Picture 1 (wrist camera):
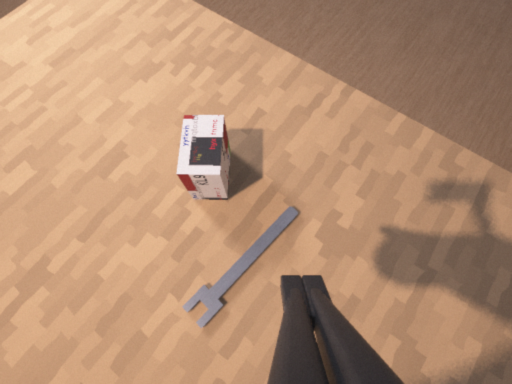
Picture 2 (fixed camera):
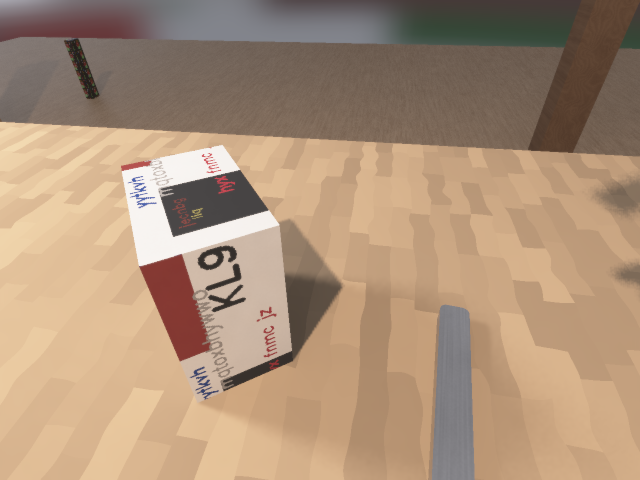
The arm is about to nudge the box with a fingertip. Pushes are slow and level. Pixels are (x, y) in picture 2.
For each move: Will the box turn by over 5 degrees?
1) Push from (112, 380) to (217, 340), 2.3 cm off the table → Yes
